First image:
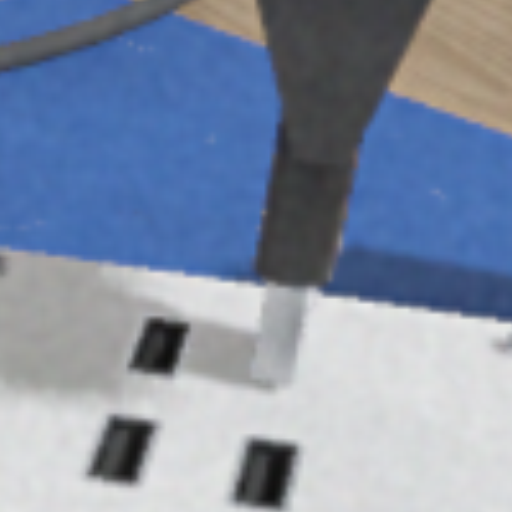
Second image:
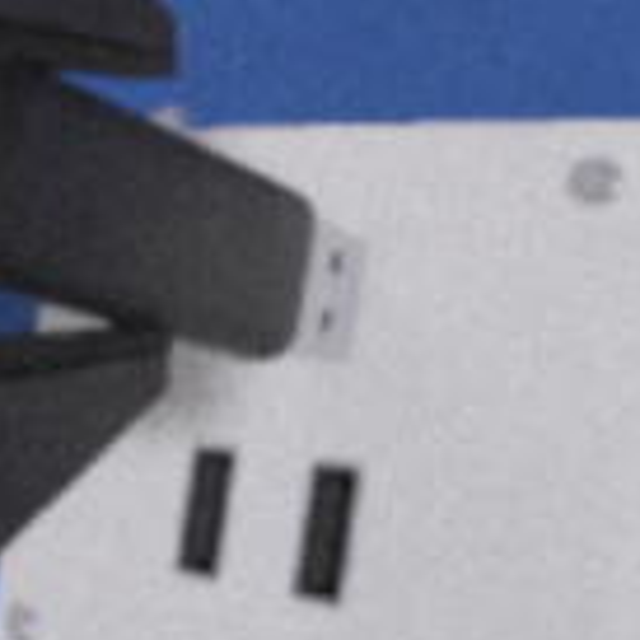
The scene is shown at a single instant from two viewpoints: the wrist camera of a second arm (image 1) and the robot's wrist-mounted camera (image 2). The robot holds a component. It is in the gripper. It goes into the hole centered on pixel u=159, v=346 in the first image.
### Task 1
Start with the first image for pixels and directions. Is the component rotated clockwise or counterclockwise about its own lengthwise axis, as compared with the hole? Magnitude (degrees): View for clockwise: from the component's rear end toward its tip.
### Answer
clockwise, 1°
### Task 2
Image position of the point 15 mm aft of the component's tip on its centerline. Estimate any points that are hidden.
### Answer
(302, 231)
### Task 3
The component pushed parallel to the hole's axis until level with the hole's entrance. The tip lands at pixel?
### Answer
(277, 366)
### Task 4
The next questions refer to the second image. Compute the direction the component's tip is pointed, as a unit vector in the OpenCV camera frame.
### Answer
[0.57, 0.23, 0.79]
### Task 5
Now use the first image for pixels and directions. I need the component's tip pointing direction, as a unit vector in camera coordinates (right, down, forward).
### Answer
[-0.04, 0.85, 0.53]
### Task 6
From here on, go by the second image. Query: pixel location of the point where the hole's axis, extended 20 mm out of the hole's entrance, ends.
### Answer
(107, 252)
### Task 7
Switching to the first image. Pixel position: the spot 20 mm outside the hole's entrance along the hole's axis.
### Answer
(177, 178)
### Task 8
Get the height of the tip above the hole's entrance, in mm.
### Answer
1.1 mm
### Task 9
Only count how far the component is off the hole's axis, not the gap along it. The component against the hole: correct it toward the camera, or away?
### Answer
away
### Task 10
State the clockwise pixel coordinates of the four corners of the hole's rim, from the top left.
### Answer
(147, 316), (191, 323), (172, 378), (126, 370)
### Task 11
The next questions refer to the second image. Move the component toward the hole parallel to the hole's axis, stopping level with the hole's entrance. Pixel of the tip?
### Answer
(346, 303)
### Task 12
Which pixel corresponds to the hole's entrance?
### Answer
(239, 294)
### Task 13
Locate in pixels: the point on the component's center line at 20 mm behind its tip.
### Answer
(219, 256)
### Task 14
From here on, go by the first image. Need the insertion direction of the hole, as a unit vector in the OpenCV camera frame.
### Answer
[0.00, 0.85, 0.53]
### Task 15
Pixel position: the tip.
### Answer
(278, 357)
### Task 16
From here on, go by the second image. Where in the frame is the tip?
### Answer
(340, 301)
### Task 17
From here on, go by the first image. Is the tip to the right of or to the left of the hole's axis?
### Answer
right
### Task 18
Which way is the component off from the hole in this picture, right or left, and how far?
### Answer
Right, 12.5 mm
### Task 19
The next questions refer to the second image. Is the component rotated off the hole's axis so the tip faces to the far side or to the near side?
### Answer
far side
